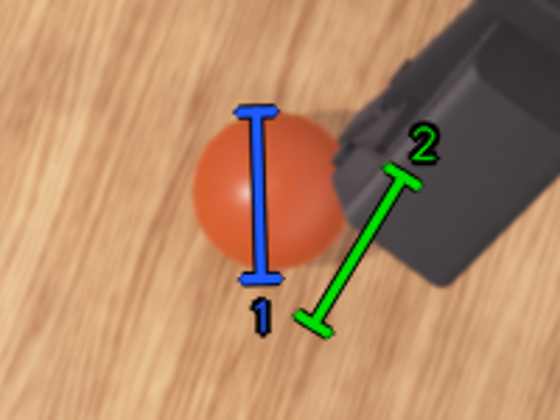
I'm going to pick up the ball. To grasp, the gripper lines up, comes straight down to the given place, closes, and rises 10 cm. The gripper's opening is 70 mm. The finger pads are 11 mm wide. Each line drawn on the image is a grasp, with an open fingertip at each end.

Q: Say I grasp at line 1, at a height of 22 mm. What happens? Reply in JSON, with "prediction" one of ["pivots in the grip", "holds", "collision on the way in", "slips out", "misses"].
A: {"prediction": "holds"}
